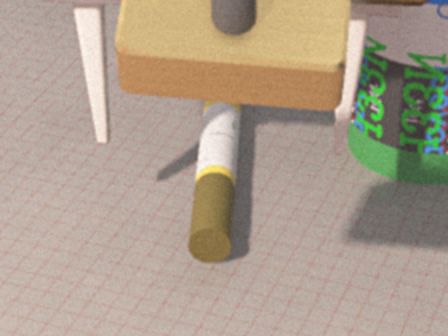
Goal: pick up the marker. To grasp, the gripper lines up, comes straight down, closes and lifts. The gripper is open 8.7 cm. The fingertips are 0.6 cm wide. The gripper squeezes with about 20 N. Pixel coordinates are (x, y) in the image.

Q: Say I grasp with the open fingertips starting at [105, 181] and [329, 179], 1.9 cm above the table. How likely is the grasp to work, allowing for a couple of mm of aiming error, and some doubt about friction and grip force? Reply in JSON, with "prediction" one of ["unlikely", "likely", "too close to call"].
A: {"prediction": "unlikely"}
